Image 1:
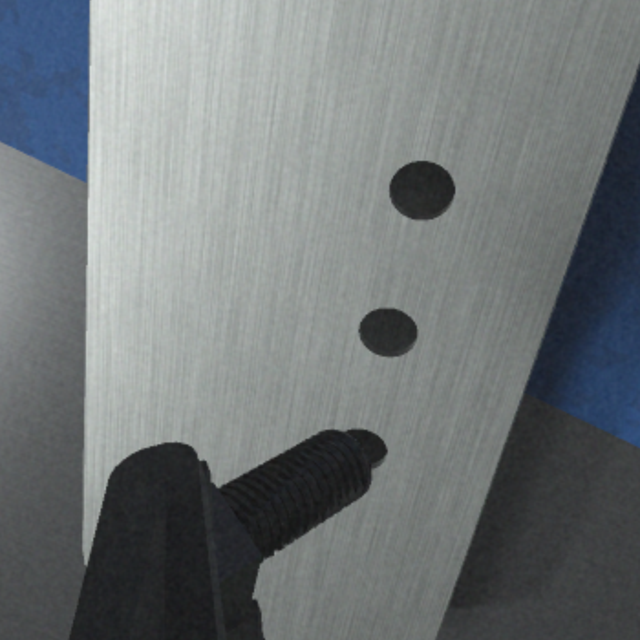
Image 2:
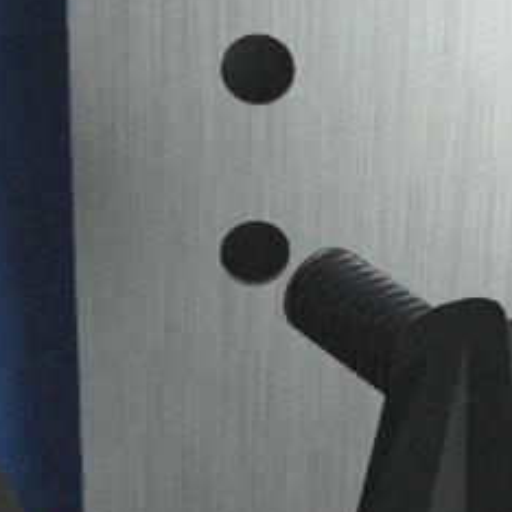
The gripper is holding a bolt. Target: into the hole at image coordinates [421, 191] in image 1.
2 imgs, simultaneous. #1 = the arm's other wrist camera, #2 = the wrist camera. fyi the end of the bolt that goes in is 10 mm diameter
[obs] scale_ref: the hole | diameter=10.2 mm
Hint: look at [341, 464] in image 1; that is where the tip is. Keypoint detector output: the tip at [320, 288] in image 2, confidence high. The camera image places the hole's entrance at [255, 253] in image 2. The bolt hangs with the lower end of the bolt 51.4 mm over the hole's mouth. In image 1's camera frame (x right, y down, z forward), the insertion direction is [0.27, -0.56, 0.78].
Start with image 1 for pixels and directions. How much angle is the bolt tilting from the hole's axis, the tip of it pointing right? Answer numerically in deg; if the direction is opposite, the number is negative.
+28.7
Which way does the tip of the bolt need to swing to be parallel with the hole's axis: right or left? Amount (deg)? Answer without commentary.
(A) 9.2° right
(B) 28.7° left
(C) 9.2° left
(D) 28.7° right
B
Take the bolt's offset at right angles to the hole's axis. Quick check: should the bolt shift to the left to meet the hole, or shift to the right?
It should shift to the right.
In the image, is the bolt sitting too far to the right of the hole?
No
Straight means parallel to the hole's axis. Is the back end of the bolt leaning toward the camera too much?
Yes
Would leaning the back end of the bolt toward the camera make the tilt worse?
Yes
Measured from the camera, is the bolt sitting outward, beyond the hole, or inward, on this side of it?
Outward
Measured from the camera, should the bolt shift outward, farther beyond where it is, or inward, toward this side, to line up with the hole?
Inward
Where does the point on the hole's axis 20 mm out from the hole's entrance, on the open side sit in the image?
[409, 250]
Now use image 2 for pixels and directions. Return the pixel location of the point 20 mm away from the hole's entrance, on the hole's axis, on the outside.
[267, 305]
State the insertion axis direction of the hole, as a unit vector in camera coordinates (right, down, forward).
[-0.27, -0.31, 0.91]
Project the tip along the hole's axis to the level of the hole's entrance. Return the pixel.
[273, 157]
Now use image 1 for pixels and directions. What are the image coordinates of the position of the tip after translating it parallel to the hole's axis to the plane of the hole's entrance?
[388, 267]
